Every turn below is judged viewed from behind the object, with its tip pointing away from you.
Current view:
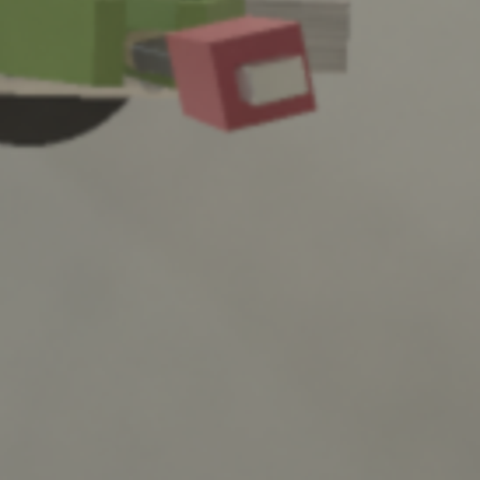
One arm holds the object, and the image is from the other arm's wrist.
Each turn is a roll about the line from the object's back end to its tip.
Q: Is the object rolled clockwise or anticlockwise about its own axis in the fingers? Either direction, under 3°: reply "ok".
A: clockwise
